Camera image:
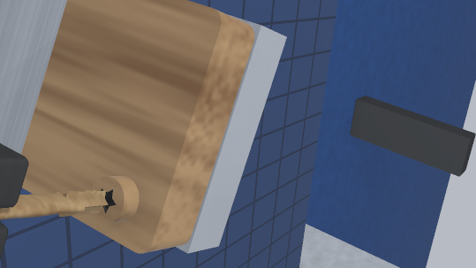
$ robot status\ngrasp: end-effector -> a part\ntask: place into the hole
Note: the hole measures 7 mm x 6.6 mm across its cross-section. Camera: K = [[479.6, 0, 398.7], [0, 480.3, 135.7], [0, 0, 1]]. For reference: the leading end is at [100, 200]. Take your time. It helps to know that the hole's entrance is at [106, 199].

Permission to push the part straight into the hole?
Yes. It's lined up and straight, so slide it straight in.
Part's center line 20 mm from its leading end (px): [17, 206]
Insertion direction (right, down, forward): [0.33, 0.06, 0.94]
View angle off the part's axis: 51°
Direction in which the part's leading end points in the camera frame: [0.33, 0.06, 0.94]
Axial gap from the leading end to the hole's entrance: 2 mm
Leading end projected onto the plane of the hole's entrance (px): [106, 199]
